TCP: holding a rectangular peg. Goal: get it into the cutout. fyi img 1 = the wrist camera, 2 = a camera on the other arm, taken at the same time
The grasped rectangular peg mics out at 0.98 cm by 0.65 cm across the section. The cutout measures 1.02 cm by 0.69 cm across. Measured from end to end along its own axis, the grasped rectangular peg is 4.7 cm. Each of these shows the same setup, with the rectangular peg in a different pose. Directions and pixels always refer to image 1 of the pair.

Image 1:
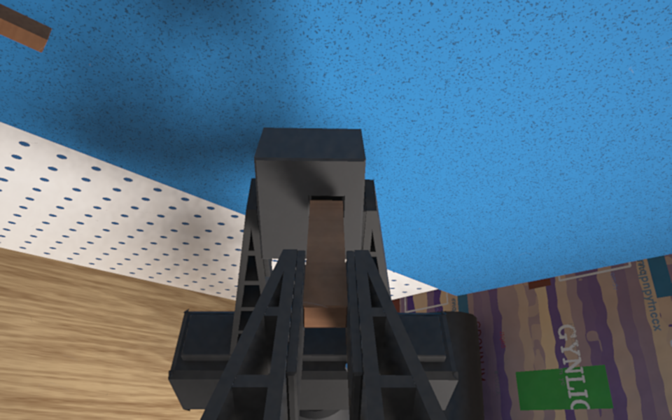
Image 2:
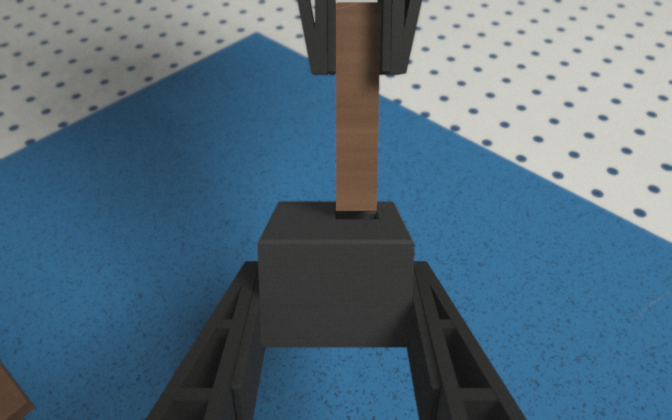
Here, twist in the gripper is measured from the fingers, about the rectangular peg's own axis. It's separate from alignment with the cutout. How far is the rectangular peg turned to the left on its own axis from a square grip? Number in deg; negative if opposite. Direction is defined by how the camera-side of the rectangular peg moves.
0.0

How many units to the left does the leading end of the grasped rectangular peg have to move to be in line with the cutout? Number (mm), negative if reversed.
0
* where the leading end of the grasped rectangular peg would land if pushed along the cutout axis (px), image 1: (326, 206)
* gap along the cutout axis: 2 mm

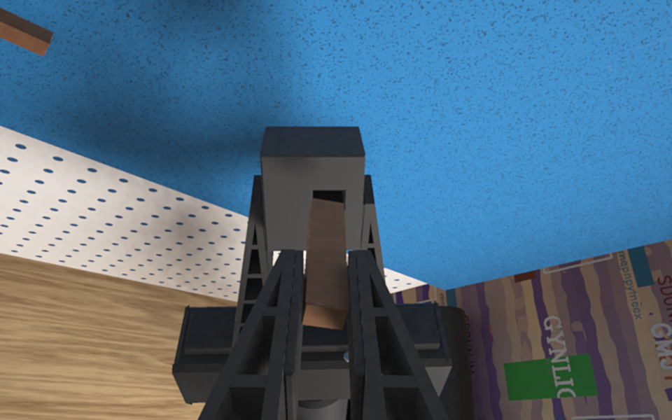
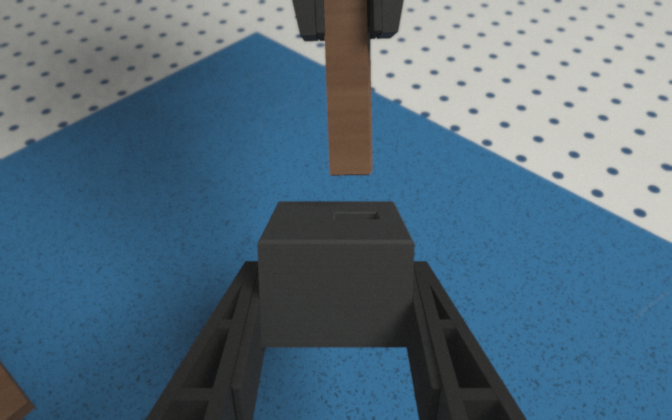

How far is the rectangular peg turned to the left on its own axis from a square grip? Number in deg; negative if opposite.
-10.2

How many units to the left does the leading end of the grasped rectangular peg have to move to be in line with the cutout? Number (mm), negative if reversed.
-1
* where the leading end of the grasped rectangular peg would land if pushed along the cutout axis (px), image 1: (325, 193)
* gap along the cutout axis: 10 mm

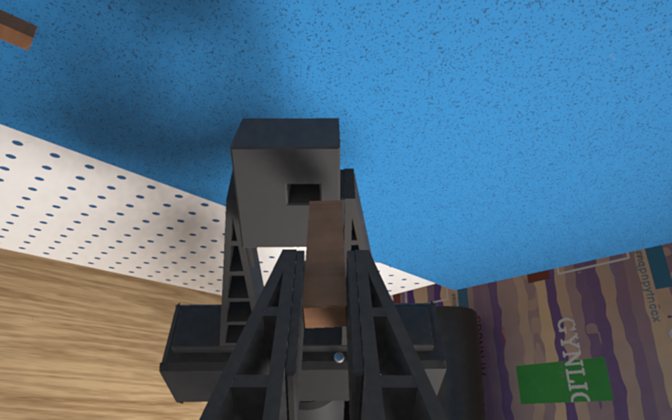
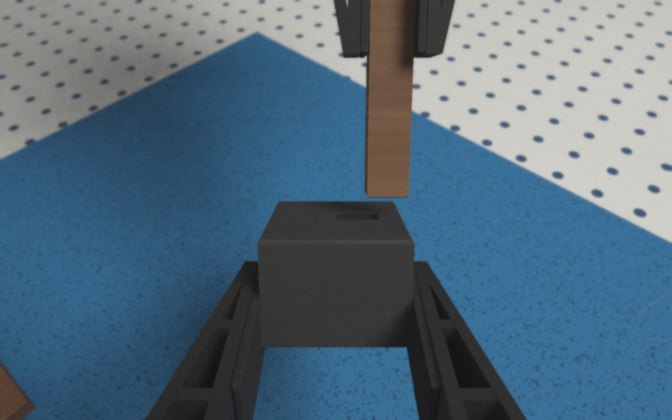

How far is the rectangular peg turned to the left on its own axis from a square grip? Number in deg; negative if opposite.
3.3

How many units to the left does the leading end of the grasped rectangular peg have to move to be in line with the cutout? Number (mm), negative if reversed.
7
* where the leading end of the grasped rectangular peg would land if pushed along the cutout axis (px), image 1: (326, 200)
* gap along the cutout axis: 6 mm
